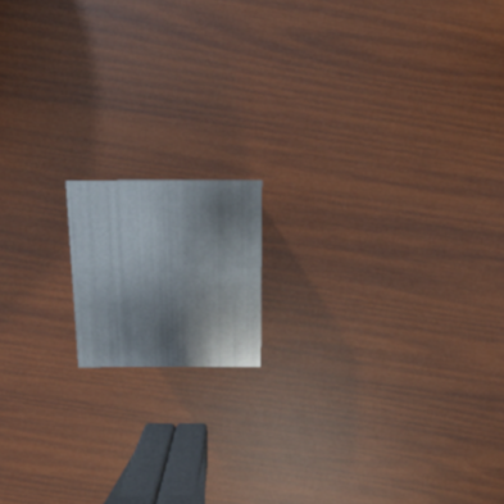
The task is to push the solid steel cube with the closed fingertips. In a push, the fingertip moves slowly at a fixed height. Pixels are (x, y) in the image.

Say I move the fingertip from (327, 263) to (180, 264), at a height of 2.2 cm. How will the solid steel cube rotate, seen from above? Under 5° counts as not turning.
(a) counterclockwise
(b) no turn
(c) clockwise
b
